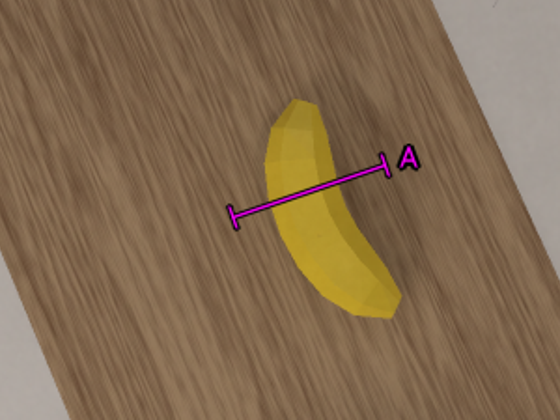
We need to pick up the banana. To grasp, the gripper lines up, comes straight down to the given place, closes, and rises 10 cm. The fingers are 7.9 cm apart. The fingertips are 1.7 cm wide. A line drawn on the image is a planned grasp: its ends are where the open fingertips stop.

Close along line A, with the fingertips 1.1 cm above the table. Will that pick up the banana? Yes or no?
Yes
